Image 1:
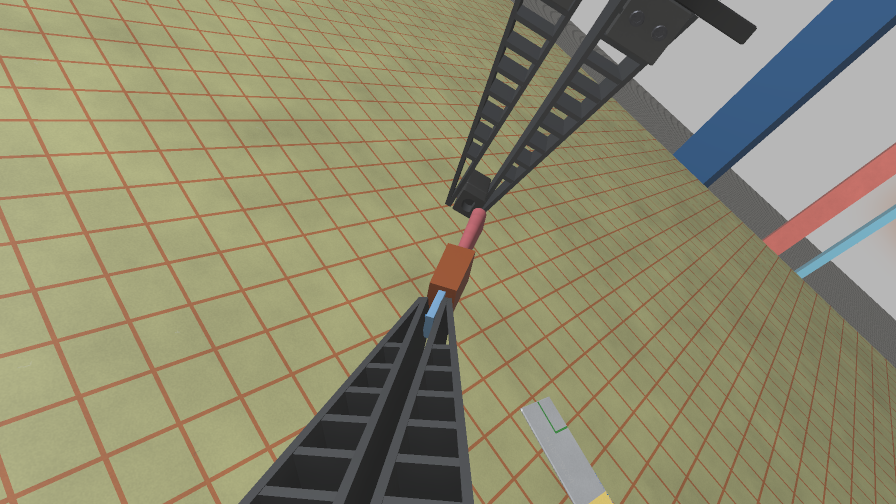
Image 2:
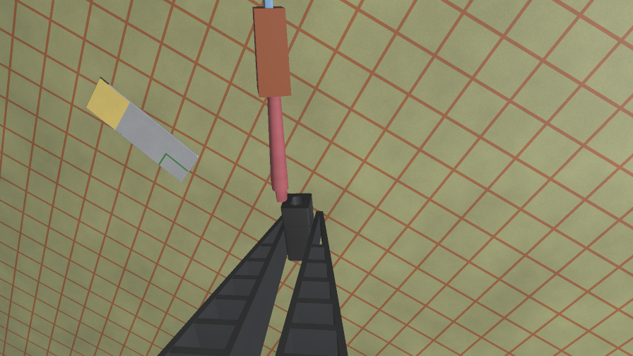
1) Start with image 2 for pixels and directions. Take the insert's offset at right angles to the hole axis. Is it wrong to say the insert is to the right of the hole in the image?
Yes
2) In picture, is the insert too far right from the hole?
No
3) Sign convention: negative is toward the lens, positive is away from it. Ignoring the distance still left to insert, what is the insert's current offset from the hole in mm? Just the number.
2.1
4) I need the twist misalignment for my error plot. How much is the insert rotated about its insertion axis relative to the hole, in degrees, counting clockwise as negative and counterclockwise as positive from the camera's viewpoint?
18°
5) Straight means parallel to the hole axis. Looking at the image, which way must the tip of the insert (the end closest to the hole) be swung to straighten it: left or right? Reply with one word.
right
